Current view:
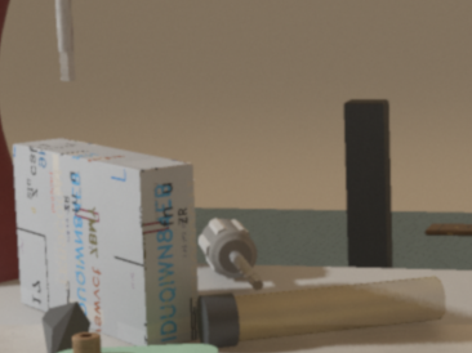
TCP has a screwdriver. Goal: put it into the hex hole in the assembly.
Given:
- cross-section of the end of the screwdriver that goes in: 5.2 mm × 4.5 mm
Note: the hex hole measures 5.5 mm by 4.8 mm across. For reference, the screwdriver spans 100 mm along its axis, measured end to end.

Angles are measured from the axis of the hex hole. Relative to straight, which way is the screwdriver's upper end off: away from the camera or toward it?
Its upper end is off toward the camera.
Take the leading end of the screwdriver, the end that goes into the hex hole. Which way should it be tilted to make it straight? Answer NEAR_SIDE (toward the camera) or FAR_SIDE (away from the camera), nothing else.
NEAR_SIDE
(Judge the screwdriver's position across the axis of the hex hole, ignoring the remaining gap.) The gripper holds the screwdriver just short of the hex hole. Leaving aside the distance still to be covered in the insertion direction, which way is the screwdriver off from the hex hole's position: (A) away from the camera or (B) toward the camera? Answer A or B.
A
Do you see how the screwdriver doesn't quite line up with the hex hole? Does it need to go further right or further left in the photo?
It needs to go further right.
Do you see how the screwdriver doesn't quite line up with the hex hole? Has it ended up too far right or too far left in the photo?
It's ended up too far left.
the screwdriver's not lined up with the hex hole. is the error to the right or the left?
to the left
